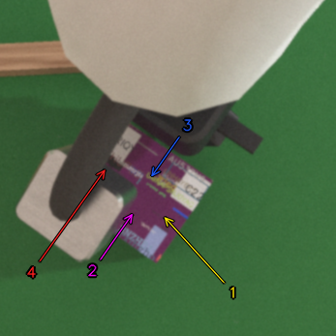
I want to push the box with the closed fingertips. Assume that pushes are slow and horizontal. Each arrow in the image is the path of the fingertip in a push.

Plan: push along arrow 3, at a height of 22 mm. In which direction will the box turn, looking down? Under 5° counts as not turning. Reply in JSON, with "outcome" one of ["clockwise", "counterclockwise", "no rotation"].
{"outcome": "no rotation"}
